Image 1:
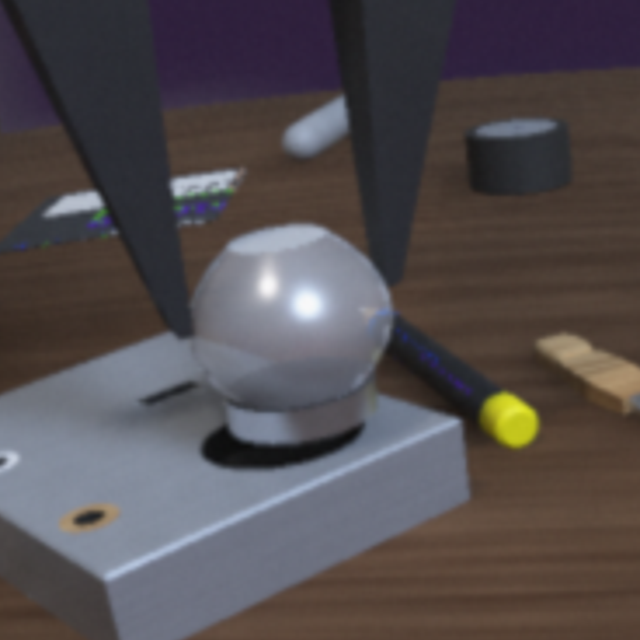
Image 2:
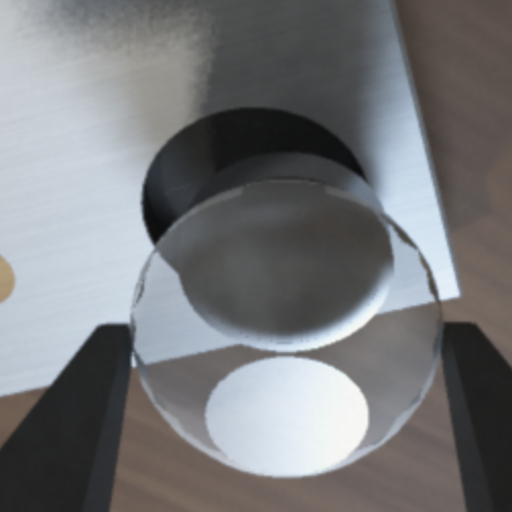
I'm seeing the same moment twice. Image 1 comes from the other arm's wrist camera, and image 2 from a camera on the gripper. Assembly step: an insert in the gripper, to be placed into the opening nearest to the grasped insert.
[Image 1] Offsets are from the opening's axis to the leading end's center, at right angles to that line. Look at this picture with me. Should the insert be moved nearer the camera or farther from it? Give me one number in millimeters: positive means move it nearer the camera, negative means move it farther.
-1.3 mm
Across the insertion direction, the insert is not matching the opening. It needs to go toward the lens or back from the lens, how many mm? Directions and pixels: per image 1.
Back from the lens, 1.3 mm.
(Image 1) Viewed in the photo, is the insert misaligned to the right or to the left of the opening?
Right
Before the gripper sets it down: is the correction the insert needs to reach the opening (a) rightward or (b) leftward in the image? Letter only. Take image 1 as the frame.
b
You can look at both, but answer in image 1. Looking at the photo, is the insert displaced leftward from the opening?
No
